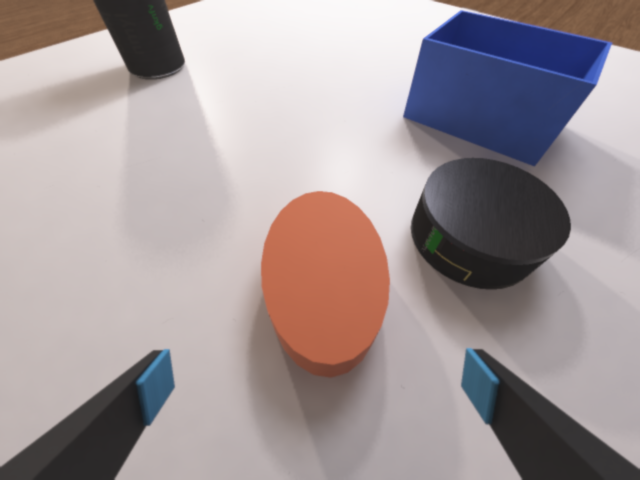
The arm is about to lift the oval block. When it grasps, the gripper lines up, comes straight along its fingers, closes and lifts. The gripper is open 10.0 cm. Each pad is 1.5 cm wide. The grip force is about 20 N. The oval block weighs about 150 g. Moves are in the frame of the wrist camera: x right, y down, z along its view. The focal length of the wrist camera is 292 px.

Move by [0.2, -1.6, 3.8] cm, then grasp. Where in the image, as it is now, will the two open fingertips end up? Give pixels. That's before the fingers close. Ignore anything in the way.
[216, 298] and [426, 297]

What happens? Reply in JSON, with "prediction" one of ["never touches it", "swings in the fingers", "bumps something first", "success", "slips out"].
{"prediction": "never touches it"}

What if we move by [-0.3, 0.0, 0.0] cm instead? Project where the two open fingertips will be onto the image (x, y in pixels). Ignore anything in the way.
[164, 368] and [455, 367]

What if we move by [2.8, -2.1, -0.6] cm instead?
[250, 310] and [556, 310]

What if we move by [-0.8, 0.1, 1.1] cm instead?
[167, 358] and [427, 357]

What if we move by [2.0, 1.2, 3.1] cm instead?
[252, 365] and [473, 364]
